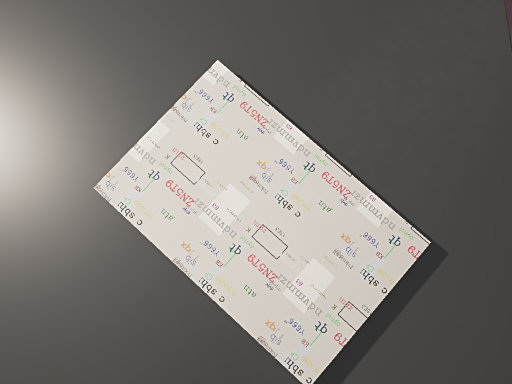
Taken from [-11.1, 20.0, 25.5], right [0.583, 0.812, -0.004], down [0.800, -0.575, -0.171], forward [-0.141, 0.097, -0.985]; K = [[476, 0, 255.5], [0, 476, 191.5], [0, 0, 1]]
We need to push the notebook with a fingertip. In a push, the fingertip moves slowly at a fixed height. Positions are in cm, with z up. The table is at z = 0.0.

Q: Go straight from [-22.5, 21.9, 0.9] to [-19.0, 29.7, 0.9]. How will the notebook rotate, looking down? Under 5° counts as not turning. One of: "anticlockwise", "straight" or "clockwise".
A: clockwise
